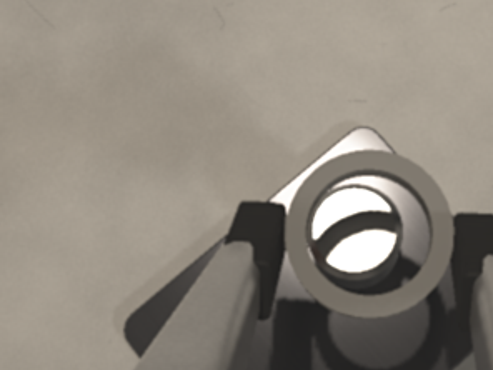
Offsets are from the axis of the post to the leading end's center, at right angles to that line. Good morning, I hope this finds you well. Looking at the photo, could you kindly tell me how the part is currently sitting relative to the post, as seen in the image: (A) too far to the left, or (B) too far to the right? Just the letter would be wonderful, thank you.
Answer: B

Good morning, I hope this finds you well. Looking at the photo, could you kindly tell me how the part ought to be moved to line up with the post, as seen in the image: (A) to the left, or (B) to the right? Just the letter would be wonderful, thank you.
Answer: A

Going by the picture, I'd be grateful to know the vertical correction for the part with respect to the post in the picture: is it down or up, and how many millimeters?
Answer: Up, 5.7 mm

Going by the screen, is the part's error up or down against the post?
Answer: The error is down on the screen.

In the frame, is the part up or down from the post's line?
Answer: It's down from the line in the frame.
